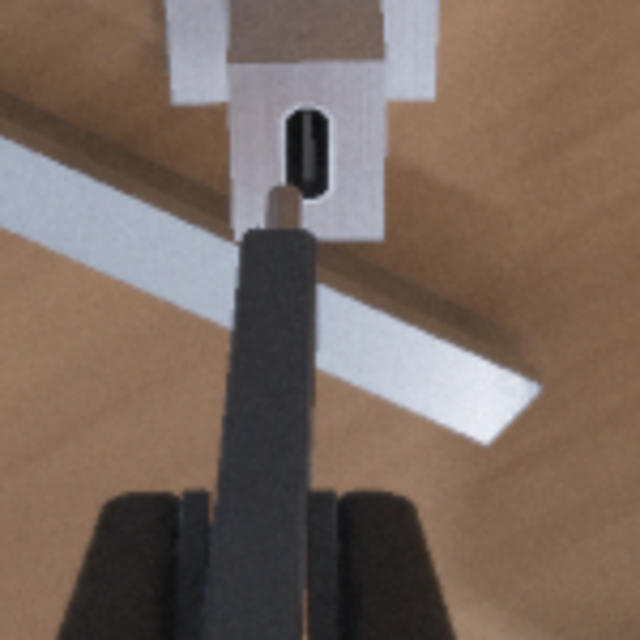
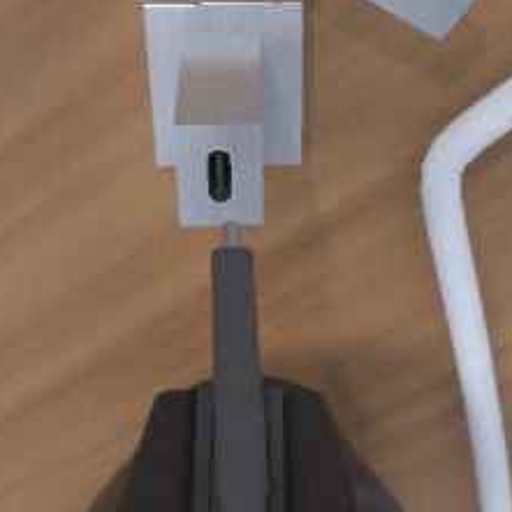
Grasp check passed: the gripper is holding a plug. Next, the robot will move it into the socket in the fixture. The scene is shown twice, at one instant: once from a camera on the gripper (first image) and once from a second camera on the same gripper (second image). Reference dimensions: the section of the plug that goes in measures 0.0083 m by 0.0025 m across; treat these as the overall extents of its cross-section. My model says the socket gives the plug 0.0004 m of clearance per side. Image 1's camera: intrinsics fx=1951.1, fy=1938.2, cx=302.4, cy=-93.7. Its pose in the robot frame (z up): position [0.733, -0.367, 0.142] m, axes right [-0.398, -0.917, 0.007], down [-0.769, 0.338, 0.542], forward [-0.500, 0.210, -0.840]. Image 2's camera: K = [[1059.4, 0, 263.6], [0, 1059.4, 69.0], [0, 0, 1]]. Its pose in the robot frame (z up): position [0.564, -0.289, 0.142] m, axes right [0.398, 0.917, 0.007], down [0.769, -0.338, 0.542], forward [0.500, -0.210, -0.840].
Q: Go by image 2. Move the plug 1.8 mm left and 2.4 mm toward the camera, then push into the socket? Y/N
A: No. Tilt the plug's tail end 3° left, pivoting on its tip. Then make that move, and slide it straight in.
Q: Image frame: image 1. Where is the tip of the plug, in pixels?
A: (284, 227)
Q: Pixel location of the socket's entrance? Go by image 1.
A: (307, 154)
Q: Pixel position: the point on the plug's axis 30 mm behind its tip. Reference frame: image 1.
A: (259, 576)
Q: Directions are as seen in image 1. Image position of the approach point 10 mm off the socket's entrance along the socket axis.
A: (309, 244)
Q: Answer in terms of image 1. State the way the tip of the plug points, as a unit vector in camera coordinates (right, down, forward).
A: [0.04, -0.53, 0.85]
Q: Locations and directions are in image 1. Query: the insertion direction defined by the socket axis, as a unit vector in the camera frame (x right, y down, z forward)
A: [-0.01, -0.54, 0.84]
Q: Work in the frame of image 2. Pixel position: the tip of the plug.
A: (230, 244)
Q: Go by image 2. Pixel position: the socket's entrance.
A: (219, 176)
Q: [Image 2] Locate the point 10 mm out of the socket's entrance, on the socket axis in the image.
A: (217, 225)
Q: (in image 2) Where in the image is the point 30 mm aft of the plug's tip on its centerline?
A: (238, 440)
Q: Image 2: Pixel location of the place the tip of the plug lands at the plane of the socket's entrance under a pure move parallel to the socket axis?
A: (232, 190)
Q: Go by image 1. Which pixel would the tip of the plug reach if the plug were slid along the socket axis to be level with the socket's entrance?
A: (284, 129)
